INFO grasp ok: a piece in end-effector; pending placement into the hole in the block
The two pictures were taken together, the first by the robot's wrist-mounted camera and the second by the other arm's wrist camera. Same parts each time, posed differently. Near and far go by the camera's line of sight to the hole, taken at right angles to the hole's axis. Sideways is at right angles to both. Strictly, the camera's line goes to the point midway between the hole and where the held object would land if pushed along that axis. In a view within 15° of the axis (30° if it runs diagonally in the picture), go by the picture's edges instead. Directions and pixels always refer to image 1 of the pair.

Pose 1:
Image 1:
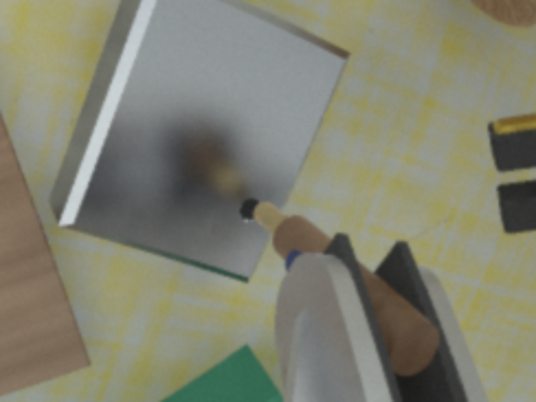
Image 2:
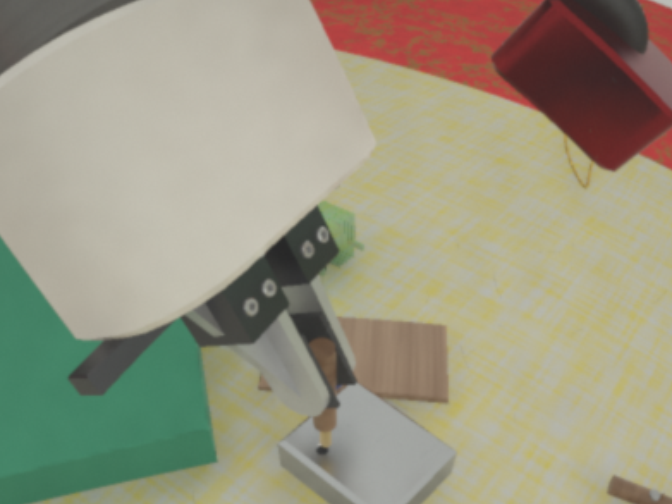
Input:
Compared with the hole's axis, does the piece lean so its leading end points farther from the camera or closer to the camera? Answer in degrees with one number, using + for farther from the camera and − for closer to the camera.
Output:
-2
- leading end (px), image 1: [263, 212]
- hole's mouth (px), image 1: [250, 209]
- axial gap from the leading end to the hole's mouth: 6 mm

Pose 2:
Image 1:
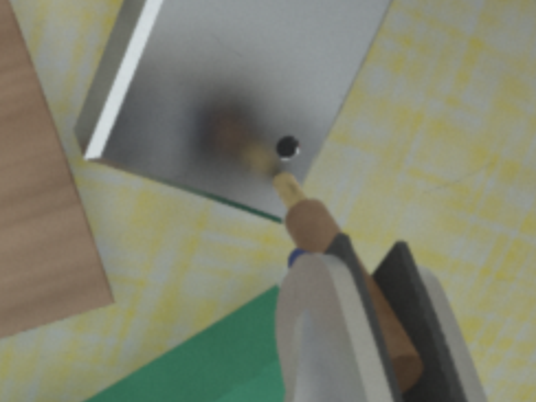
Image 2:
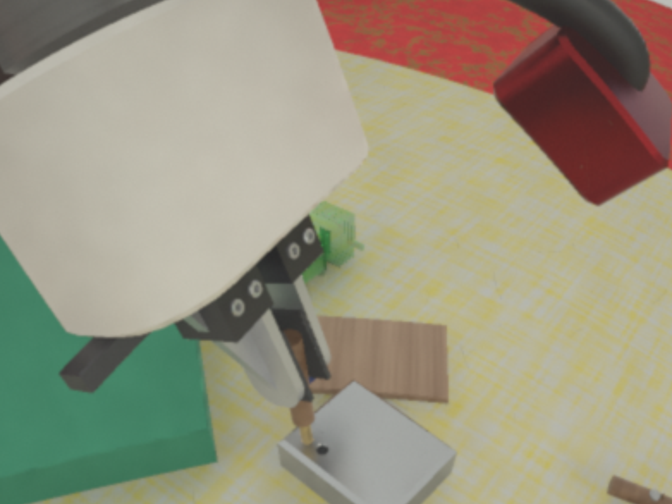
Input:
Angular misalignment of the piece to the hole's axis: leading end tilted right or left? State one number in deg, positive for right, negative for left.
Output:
5
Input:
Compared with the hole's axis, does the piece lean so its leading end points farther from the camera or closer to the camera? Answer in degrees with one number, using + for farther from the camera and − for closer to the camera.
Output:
-3
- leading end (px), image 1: [283, 181]
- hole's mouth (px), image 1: [287, 147]
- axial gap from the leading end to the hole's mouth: 2 mm
